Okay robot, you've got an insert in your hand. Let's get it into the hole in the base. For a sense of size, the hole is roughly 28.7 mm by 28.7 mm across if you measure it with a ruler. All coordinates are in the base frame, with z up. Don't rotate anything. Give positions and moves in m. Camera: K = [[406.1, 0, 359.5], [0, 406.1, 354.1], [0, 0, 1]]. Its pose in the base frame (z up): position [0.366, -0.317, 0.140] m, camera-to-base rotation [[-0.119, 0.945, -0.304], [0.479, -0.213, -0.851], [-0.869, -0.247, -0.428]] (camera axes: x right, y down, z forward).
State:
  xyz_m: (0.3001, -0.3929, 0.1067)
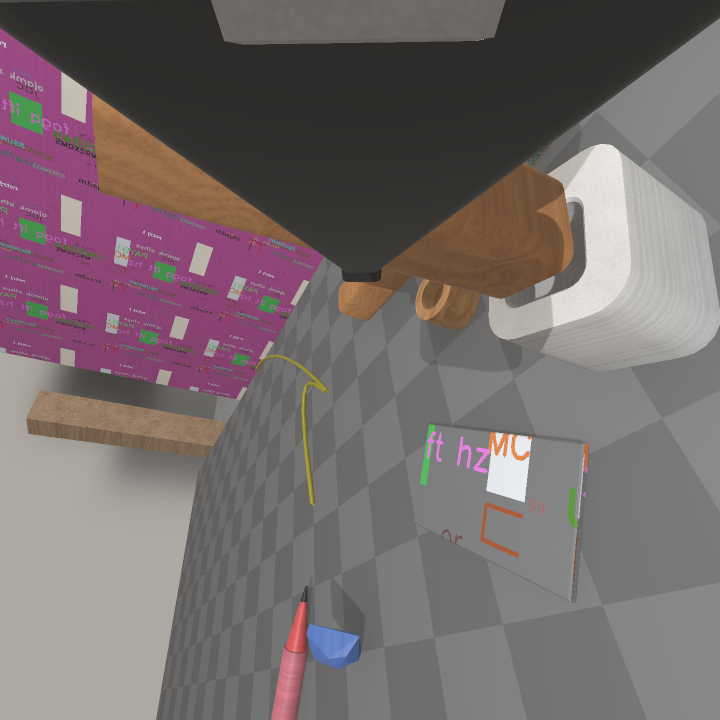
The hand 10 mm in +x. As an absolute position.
(0.3101, -0.3929, 0.1067)
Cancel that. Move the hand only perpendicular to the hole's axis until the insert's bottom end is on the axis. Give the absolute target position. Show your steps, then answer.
Now at (0.3001, -0.3929, 0.1067)
Move by (-0.0014, -0.0036, 0.0000)
x: 0.3001 - 0.0014 = 0.2987
y: -0.3929 - 0.0036 = -0.3965
z: 0.1067 + 0.0000 = 0.1067
=> (0.2987, -0.3965, 0.1067)
